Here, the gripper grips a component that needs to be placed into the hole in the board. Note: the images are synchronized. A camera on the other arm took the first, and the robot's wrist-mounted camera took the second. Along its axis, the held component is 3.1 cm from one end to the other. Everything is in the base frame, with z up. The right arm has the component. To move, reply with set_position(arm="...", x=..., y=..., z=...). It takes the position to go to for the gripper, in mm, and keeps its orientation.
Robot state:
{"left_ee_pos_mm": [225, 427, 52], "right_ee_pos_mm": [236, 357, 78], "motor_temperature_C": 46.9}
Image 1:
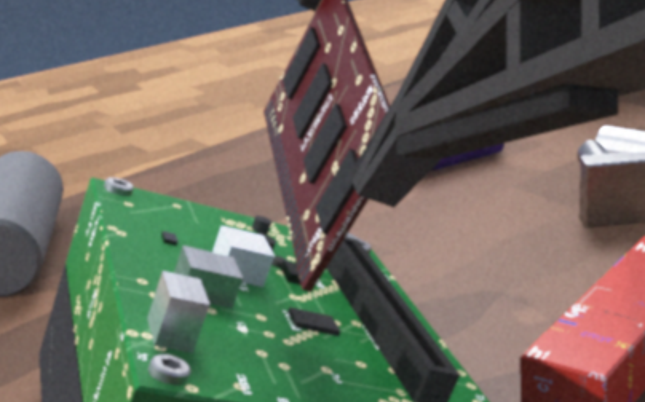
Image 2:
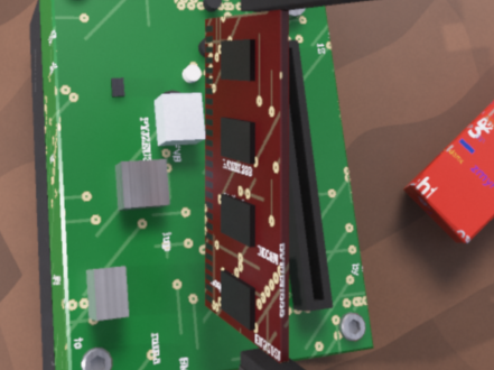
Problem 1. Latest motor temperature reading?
46.9 C
